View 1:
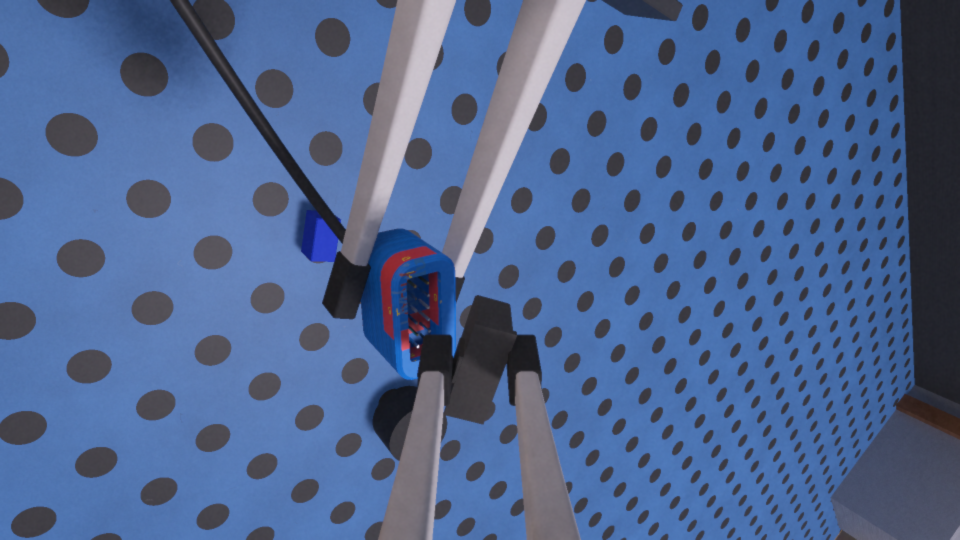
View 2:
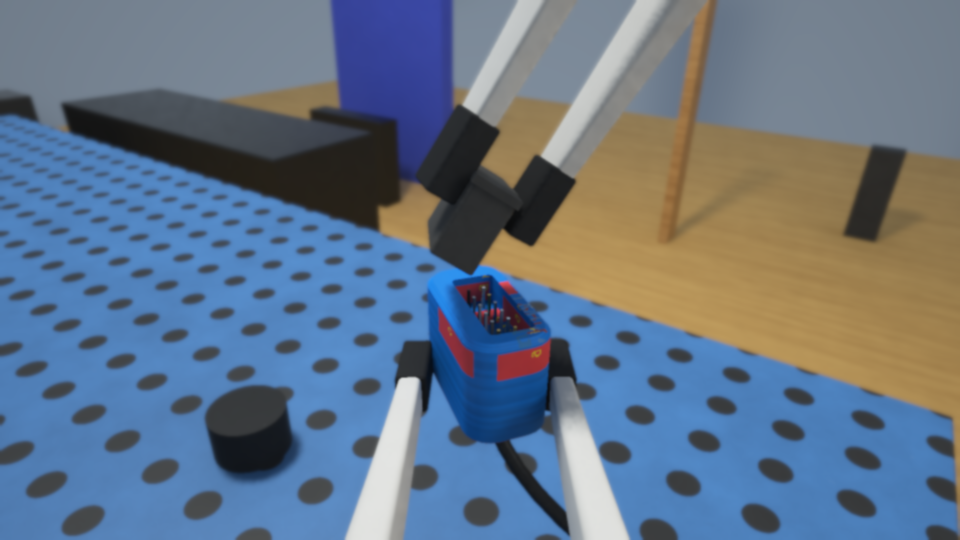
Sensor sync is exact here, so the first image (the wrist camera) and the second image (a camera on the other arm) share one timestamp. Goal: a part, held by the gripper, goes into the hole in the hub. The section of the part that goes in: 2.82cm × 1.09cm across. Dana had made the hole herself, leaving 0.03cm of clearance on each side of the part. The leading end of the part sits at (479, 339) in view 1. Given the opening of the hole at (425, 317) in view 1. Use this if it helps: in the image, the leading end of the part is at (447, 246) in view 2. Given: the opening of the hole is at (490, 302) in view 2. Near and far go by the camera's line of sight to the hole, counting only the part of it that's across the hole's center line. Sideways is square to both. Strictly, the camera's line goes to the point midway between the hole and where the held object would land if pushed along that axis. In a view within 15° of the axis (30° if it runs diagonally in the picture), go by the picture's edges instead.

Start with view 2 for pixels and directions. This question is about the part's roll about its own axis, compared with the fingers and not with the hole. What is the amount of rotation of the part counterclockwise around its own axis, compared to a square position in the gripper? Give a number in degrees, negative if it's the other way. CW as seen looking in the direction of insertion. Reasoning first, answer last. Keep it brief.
Across its leading end, its midline runs from (427, 235) to (467, 258)
Square in the fingers, that would run from (428, 237) to (465, 255)
So it's rolled about 17° clockwise
Answer: -17

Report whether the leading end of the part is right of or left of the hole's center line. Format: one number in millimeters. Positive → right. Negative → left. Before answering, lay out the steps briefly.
Leading end at (447, 246), hole at (490, 302)
Gap along the axis ≈ 15.0 mm
Pushed straight in, it lands at (448, 302)
Its miss has a component of 42.4 px left
Scale that way ≈ 4.04 px/mm
Offset = 42.4 / 4.04 = 10.5 mm
Answer: -10.5

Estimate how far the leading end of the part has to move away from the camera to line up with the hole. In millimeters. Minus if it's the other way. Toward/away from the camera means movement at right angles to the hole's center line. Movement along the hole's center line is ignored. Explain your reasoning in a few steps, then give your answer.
View 2: leading end at (447, 246), hole at (490, 302)
View 1: leading end at (479, 339), hole at (425, 317)
Let g be the gap along the axis, d the offset away from view 2's camera, and s the offset to the right in view 2
s ≈ -10.5 mm
In view 2 it looks 12.7 mm out along the axis: 0.87 g + 0.49 d + 0.02 s = 12.7
In view 1 it looks -5.6 mm across the axis (down is positive): 0.86 d + 0.51 s = -5.6
Solving: g = 15.0 mm, d = -0.3 mm
Answer: +0.3

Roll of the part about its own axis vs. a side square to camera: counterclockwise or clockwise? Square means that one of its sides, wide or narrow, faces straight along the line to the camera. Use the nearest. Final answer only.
counterclockwise

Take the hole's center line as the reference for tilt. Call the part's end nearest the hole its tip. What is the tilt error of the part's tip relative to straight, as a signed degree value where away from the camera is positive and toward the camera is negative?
-11°

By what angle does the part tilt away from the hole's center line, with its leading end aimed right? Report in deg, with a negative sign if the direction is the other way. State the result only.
-32

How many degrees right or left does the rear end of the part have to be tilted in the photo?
32° left.

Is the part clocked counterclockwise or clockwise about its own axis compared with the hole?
clockwise
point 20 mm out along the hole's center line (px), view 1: (459, 347)
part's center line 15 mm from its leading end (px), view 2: (481, 193)
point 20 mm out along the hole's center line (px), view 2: (492, 227)
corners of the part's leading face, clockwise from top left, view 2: (426, 221), (462, 242), (472, 277), (428, 252)
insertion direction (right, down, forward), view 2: [-0.01, 0.90, 0.44]
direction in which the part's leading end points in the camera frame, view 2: [-0.53, 0.82, 0.21]
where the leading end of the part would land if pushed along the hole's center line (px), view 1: (453, 318)

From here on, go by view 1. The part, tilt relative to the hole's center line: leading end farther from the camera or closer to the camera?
farther

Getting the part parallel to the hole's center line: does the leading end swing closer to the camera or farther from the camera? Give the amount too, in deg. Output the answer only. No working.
closer, 24 degrees
